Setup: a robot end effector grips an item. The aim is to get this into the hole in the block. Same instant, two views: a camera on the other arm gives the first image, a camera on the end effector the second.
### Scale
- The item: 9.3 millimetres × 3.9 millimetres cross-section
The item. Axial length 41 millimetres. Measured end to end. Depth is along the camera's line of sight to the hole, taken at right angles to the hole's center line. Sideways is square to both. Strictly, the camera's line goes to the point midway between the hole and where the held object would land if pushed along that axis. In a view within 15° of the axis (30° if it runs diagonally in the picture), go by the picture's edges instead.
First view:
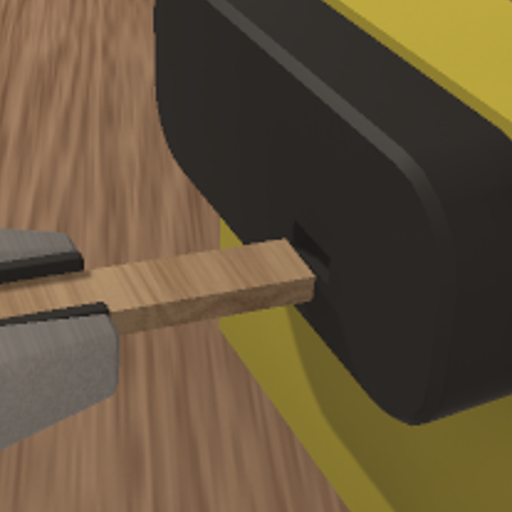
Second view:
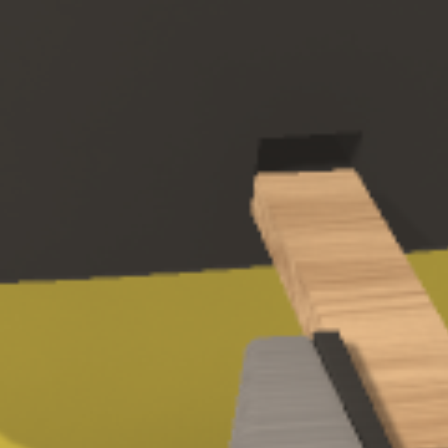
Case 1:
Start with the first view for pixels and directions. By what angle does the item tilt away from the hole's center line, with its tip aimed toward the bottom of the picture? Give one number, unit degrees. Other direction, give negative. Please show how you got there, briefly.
Tip at [298, 269]
20 mm back along its center line: [157, 293]
If it were straight, that would be at [159, 306]
The difference has a component of 13.4 px toward the top of the picture
At about 7.88 px/mm, that's 13.4 / 7.88 = 1.7 mm
Its tail end leans asin(1.7 / 20) = 5° that way, so its tip points toward the bottom of the picture
Final answer: 5

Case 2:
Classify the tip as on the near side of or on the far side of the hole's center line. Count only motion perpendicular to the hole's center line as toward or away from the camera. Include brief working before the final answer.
The first view: tip at [298, 269], hole at [310, 251]
The second view: tip at [303, 191], hole at [309, 156]
Let g be the gap along the axis, d the offset away from the first view's camera, and s the offset downward in the first view
s ≈ 1.8 mm
In the first view it looks 2.2 mm out along the axis: 0.91 g + 0.42 d = 2.2
In the second view it looks -2.0 mm across the axis (right is positive): -0.99 d + 0.14 s = -2.0
Solving: g = 1.4 mm, d = 2.3 mm
Final answer: far side
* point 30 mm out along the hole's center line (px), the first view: [96, 308]
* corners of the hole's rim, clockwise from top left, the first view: [294, 219], [329, 257], [328, 285], [292, 245]
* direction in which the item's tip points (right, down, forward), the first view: [0.93, -0.12, 0.35]
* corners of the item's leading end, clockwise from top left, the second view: [255, 174], [354, 169], [349, 206], [251, 212]
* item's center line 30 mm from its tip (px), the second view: [396, 377]
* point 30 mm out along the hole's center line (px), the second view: [419, 355]
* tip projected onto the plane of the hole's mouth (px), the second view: [299, 183]
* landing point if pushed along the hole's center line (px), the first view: [307, 266]

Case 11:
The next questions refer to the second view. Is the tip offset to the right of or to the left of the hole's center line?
left

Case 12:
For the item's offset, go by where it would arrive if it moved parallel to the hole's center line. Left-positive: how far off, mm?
2.0 mm
